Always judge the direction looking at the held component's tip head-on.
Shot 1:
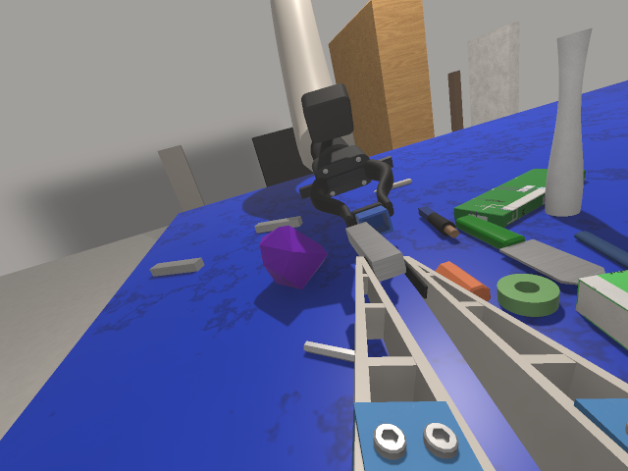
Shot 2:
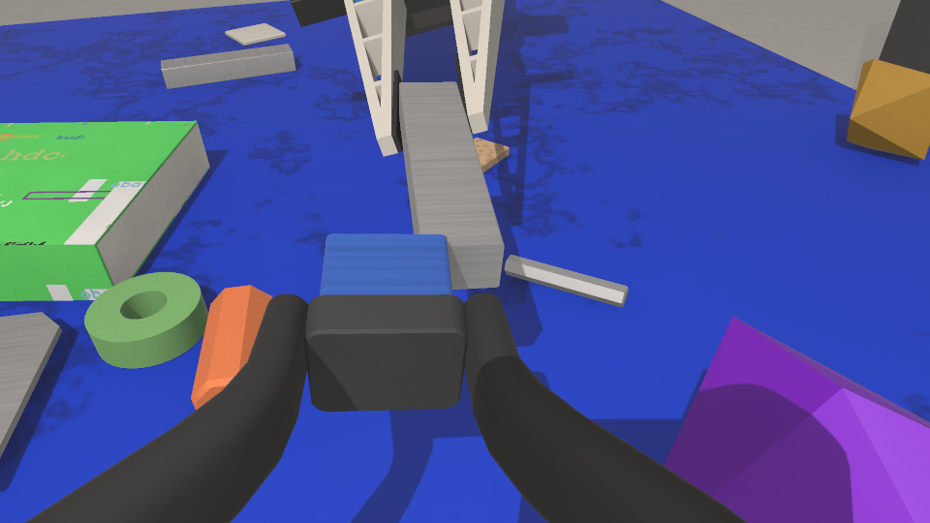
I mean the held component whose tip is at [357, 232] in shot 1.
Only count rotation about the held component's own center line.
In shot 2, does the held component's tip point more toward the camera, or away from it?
Toward

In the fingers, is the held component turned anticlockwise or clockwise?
Clockwise

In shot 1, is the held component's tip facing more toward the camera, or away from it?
Away

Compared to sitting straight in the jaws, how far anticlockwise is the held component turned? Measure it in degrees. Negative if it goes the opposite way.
-17
